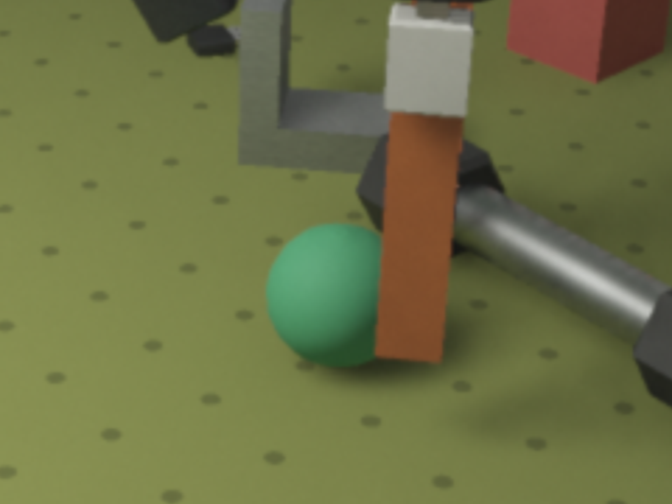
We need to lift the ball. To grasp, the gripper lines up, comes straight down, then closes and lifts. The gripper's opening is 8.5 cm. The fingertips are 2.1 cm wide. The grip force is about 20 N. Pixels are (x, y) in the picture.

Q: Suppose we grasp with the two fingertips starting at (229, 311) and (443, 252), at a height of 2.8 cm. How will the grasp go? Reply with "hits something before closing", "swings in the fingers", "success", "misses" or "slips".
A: success
